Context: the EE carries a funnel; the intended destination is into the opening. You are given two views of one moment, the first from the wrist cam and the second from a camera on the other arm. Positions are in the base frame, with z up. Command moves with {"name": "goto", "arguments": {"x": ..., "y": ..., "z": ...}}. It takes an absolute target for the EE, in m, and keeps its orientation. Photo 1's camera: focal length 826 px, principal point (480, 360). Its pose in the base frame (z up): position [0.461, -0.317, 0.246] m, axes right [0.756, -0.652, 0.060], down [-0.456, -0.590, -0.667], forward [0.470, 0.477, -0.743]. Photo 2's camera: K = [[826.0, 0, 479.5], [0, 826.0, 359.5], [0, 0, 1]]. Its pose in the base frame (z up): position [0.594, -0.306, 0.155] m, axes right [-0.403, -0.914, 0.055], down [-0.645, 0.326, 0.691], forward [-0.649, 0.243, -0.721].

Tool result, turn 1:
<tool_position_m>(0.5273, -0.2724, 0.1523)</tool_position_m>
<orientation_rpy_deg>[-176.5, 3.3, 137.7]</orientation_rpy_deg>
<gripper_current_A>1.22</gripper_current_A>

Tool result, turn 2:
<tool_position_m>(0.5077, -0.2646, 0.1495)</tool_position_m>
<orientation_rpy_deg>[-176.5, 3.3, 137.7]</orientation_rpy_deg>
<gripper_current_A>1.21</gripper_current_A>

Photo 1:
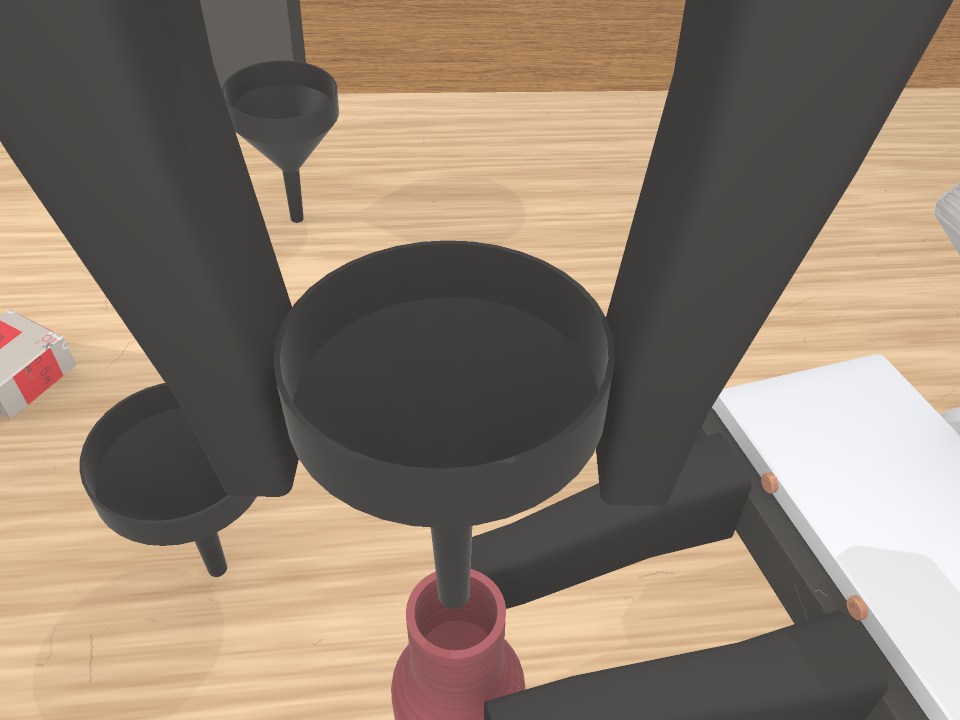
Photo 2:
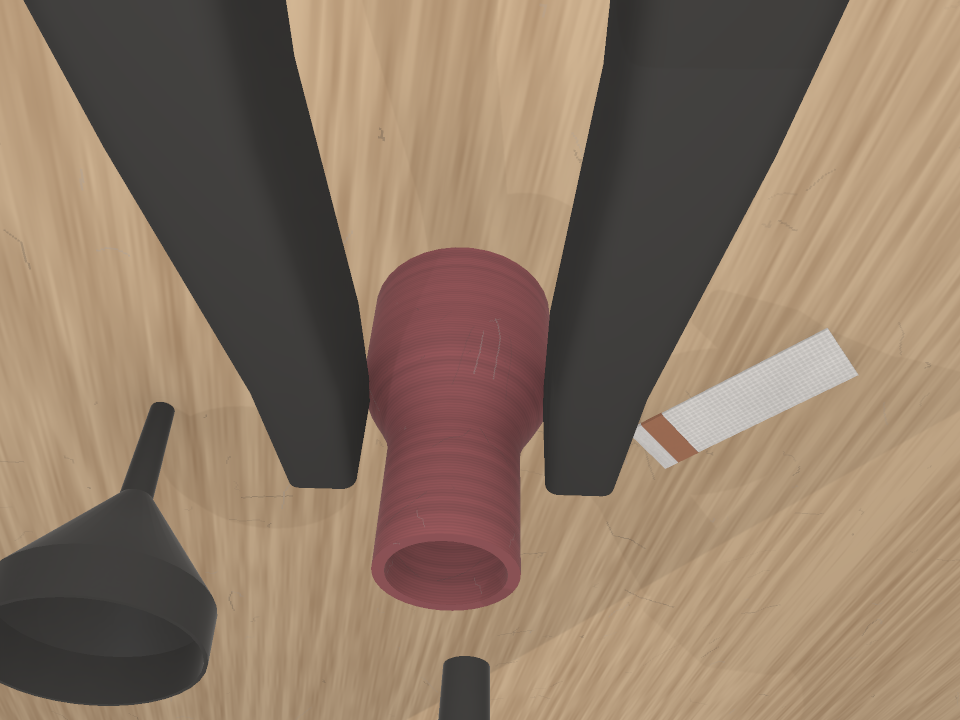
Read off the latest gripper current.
1.21 A
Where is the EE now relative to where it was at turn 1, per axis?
(-0.0196, 0.0078, -0.0028)
